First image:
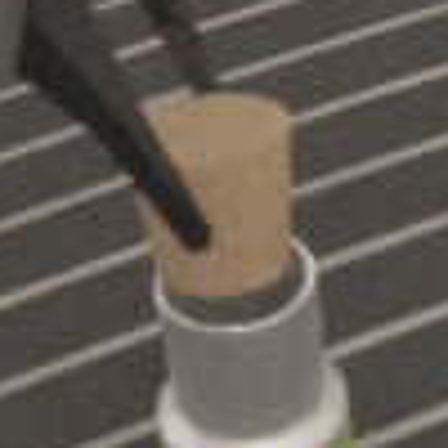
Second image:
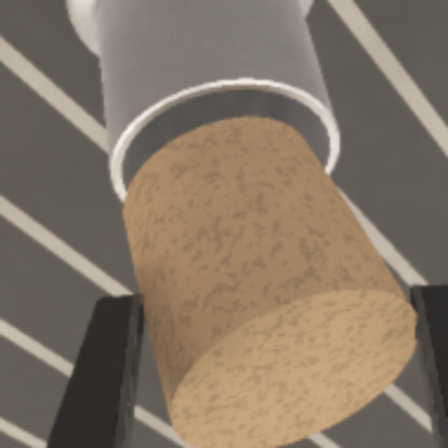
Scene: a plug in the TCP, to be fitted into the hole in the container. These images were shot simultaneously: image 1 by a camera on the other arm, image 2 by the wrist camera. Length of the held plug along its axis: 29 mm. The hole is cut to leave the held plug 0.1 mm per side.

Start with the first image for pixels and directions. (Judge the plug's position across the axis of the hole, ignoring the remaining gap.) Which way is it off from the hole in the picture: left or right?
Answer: Left
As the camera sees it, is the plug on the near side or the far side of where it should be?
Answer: the near side
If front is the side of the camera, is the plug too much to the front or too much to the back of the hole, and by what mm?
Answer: Too much to the front, 1.6 mm.
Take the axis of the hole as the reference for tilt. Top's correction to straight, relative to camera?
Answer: 10° toward the camera.
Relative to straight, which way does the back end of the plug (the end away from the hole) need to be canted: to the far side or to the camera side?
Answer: Camera side
